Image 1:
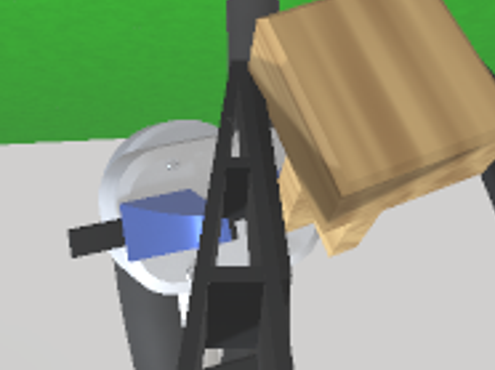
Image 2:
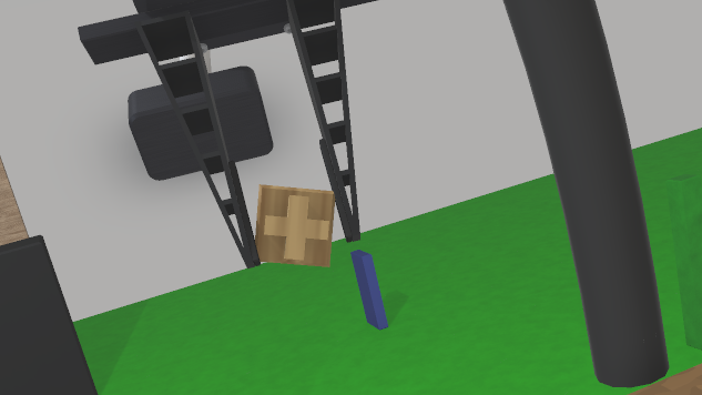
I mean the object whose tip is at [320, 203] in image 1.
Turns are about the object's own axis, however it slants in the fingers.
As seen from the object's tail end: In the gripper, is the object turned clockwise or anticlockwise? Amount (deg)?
Anticlockwise, 19 deg
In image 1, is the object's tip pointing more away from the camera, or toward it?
Away
